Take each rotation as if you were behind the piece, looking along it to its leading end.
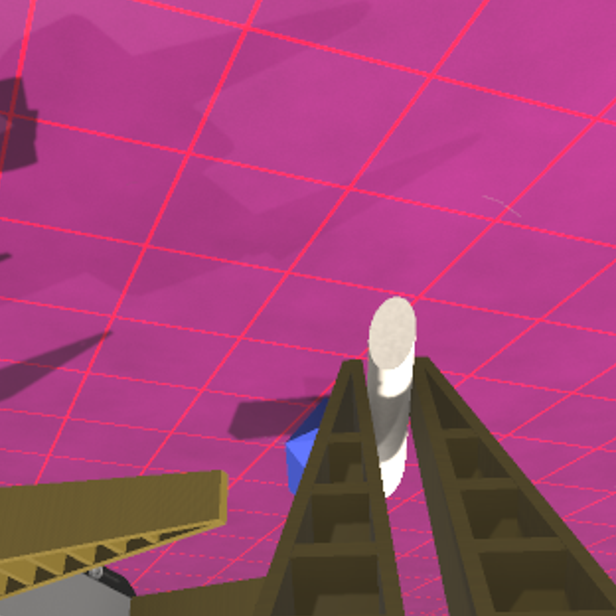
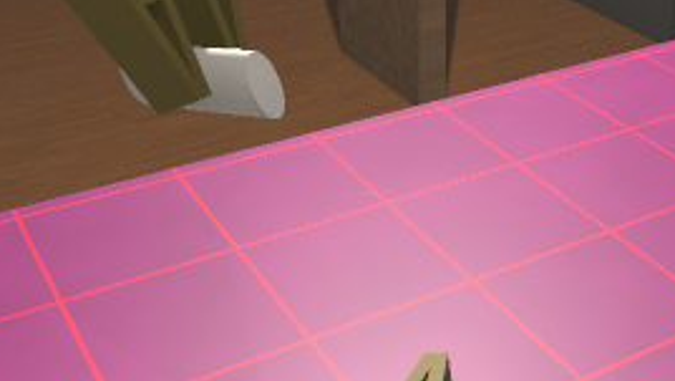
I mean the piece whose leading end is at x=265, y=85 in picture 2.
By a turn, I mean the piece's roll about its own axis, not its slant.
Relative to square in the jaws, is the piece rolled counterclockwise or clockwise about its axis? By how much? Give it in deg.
15° clockwise
